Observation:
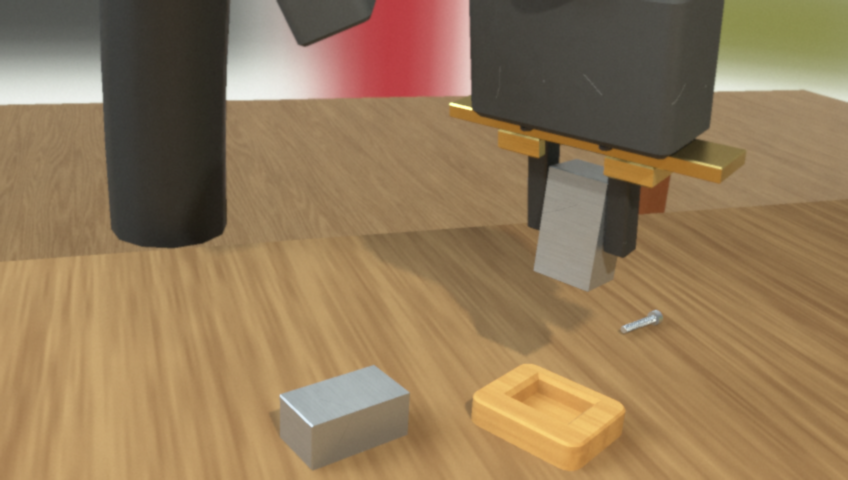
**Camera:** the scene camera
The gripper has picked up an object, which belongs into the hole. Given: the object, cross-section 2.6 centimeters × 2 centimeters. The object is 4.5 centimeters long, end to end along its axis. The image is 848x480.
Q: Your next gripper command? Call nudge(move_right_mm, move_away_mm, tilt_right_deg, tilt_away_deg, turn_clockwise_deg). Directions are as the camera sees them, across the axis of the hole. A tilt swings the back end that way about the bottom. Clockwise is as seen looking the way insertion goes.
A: nudge(-2.1, -9.0, -2, -1, 0)
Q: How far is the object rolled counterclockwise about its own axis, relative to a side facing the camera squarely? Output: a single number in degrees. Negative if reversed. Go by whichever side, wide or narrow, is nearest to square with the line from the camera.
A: -28.1
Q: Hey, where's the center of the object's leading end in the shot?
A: x=573, y=276
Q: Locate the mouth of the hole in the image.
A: x=552, y=397
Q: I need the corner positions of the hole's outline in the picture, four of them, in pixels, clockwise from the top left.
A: x=509, y=393, x=539, y=375, x=595, y=400, x=566, y=421
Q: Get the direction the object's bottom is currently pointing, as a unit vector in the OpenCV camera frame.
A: [-0.09, 0.93, 0.35]
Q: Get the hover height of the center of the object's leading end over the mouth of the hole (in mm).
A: 53 mm
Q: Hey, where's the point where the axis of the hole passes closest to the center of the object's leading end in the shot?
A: x=566, y=284
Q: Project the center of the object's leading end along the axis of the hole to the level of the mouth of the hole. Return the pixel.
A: x=558, y=387
